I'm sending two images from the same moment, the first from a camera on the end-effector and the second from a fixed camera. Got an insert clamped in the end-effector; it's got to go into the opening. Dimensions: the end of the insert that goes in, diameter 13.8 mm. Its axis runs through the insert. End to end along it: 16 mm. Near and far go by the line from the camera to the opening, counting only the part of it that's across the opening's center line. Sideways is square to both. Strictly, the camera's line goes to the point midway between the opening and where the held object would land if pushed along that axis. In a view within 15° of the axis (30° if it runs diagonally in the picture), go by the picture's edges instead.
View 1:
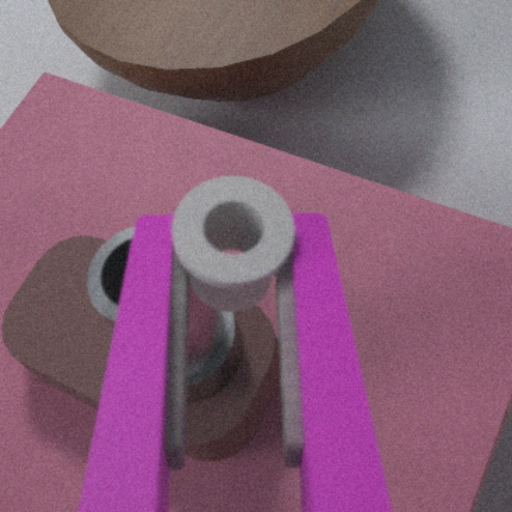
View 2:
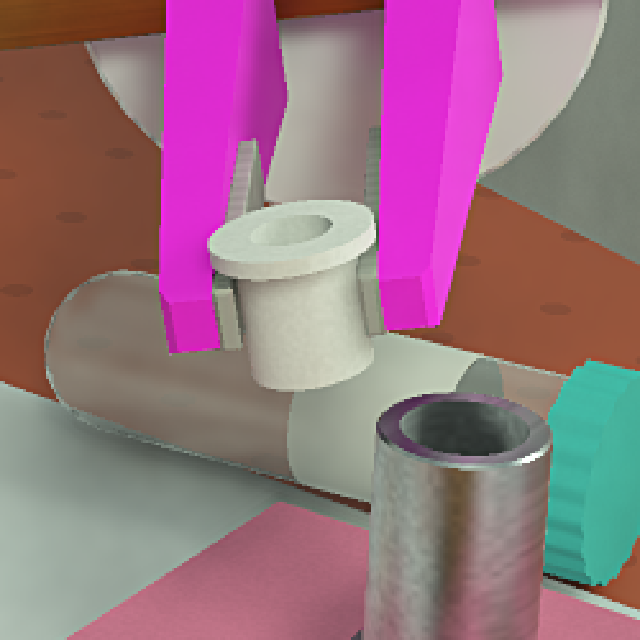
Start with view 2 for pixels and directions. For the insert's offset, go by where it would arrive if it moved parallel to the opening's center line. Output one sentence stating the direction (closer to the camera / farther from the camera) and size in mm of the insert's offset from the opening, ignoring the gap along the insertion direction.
The insert is 4.8 mm farther from the camera.

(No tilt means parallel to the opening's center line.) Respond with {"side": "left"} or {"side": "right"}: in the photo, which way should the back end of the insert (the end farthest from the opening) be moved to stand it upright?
{"side": "right"}

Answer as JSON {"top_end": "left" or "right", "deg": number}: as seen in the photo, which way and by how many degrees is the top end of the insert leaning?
{"top_end": "left", "deg": 12}
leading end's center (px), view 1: [231, 274]
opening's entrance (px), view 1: [139, 271]
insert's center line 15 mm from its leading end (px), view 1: [233, 230]
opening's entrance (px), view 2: [465, 427]
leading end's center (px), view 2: [313, 364]
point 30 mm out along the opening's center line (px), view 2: [483, 171]
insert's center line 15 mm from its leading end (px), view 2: [292, 238]
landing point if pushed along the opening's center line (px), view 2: [311, 400]
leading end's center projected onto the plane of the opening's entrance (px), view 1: [235, 285]
